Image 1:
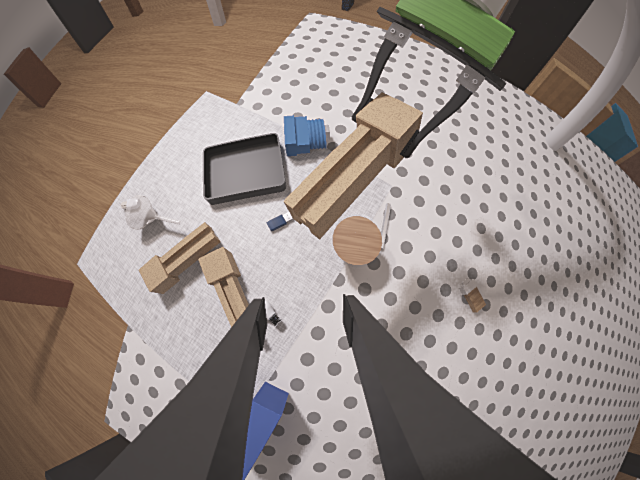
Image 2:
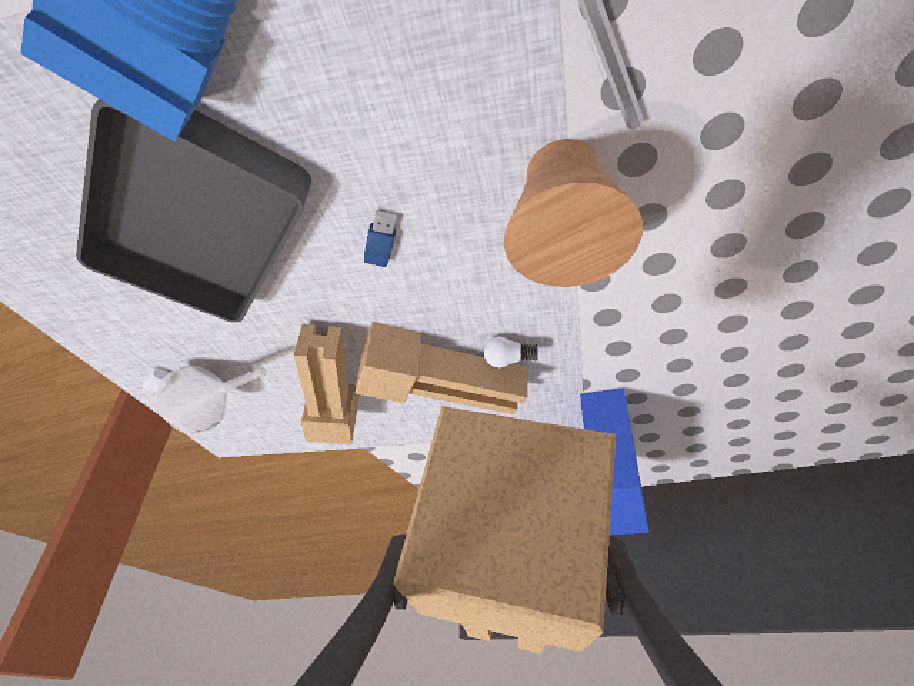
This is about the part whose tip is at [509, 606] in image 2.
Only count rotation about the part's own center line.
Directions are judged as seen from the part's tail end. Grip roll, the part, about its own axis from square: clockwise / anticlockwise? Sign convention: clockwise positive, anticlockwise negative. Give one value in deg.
+11
